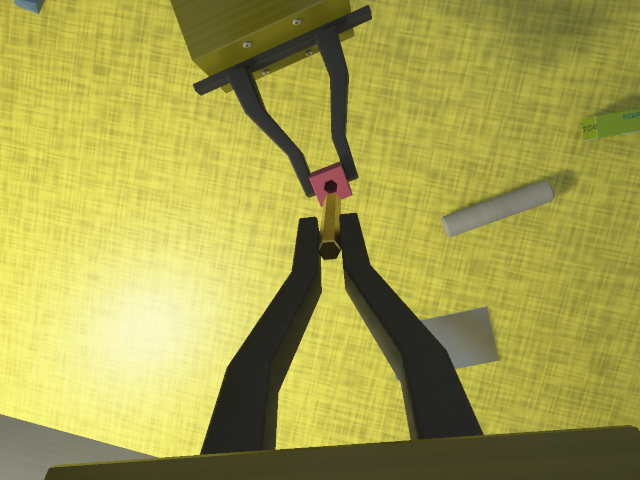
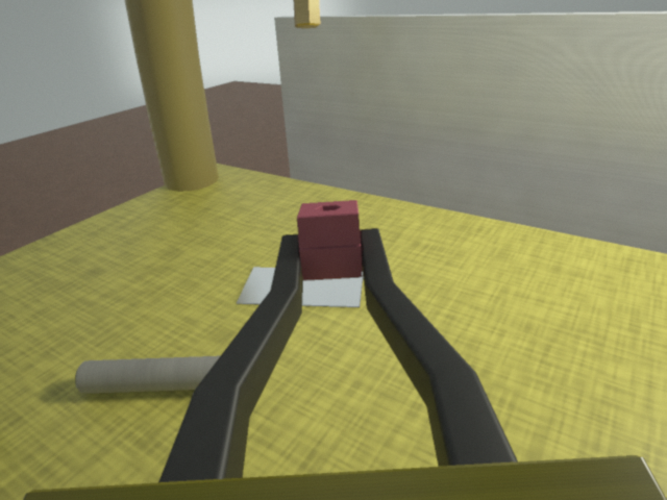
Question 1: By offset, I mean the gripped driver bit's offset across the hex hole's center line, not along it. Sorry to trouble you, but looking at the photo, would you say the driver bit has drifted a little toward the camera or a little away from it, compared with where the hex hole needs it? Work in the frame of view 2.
toward
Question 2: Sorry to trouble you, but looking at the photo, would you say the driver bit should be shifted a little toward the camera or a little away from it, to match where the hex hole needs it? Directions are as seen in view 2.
away
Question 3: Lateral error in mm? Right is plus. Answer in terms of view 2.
-2.2 mm
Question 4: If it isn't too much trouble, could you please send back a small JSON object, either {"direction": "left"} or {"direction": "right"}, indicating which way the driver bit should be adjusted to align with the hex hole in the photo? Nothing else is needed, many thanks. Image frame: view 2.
{"direction": "right"}
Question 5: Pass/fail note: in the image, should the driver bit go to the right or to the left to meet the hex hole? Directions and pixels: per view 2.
To the right
